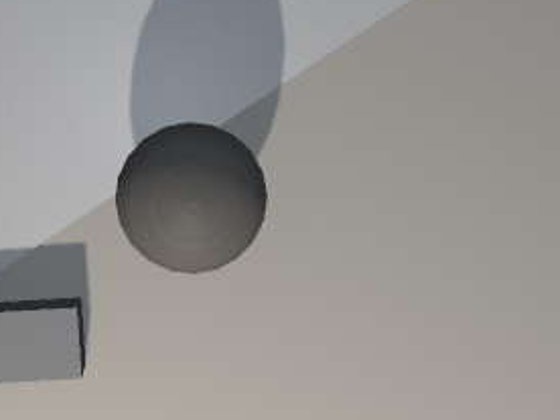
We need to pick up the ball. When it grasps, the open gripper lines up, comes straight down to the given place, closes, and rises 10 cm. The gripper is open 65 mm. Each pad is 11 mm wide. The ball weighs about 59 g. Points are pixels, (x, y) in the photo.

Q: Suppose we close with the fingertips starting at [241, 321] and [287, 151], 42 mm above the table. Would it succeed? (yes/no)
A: no
